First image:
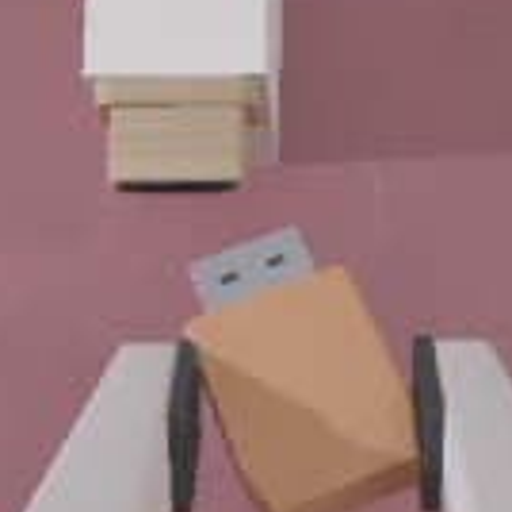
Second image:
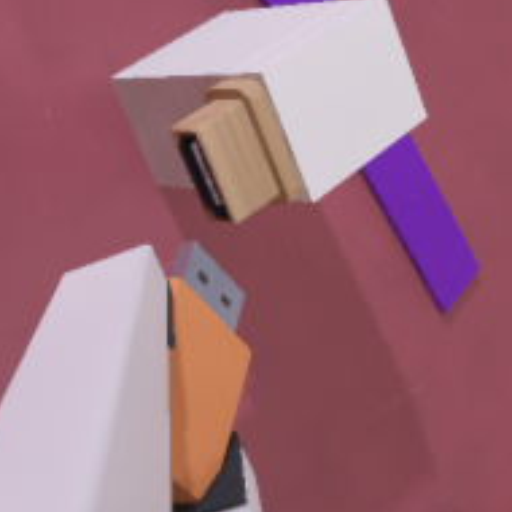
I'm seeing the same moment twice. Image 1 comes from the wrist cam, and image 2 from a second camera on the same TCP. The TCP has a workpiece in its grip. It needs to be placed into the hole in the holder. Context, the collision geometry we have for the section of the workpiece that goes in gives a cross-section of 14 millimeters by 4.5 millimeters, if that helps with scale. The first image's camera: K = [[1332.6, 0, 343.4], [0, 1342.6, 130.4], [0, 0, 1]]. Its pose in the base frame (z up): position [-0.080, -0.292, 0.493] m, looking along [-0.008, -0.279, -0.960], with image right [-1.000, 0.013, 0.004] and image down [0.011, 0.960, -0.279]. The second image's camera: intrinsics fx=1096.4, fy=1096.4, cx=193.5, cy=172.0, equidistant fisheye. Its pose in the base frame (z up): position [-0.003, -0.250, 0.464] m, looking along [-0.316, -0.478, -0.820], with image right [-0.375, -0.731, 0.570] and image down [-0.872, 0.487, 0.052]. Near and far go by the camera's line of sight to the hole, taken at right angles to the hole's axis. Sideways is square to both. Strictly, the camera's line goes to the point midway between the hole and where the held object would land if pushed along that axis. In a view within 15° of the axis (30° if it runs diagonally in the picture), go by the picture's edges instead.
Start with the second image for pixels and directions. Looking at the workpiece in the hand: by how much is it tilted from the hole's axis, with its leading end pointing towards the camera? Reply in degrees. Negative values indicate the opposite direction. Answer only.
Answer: -15

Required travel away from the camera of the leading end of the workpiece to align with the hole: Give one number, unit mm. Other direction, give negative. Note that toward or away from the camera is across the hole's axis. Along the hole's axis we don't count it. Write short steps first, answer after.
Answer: The second image: leading end at (209,269), hole at (202,177)
The first image: leading end at (243,254), hole at (177,187)
Let g be the gap along the axis, d the offset away from the second image's camera, and s the offset downward in the second image
s ≈ 12.4 mm
In the second image it looks 7.0 mm out along the axis: 0.88 g + 0.48 d - 0.02 s = 7.0
In the first image it looks 8.2 mm across the axis (right is positive): 0.51 d + 0.86 s = 8.2
Solving: g = 10.9 mm, d = -4.8 mm
Answer: 4.8

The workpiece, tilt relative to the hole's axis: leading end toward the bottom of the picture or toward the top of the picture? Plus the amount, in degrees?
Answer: 30° up
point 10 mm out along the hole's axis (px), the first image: (176,262)
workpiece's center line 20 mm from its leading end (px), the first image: (300,384)
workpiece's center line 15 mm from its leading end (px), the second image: (184,351)
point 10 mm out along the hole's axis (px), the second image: (155,208)
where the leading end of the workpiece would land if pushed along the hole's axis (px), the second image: (259,232)
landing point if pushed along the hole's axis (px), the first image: (243,169)
